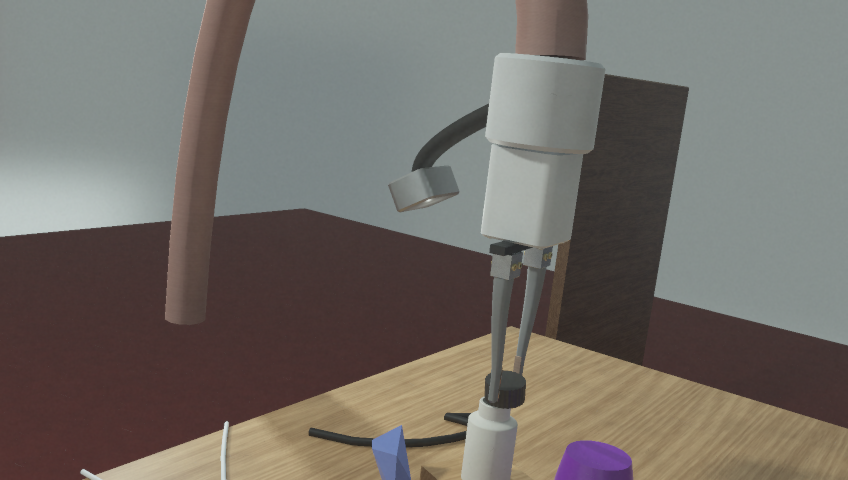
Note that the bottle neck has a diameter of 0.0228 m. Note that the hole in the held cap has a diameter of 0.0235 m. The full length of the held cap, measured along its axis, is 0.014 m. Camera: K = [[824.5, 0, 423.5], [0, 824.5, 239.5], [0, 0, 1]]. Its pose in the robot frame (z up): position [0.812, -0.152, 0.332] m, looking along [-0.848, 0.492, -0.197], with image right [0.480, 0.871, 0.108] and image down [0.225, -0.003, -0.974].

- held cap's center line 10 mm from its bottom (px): (505, 385)
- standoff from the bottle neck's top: 4.8 mm
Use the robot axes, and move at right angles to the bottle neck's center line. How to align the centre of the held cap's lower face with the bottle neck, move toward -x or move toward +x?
-x
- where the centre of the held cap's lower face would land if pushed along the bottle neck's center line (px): (503, 404)
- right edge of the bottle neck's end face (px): (510, 404)
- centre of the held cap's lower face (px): (504, 398)
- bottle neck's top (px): (495, 401)
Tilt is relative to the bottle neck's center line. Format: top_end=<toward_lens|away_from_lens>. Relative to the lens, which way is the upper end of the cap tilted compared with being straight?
top_end=toward_lens
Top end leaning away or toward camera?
toward
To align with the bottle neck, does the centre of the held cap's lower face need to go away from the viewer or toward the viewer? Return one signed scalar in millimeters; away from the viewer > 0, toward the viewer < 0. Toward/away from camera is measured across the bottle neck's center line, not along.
2.7
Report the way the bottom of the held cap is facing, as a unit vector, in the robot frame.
[-0.09, 0.15, -0.99]
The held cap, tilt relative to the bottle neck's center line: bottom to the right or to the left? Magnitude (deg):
4° right
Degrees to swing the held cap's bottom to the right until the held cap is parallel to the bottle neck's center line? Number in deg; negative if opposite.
-4
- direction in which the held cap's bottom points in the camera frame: [-0.02, 0.94, 0.34]
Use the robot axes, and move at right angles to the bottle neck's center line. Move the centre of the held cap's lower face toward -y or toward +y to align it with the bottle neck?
-y
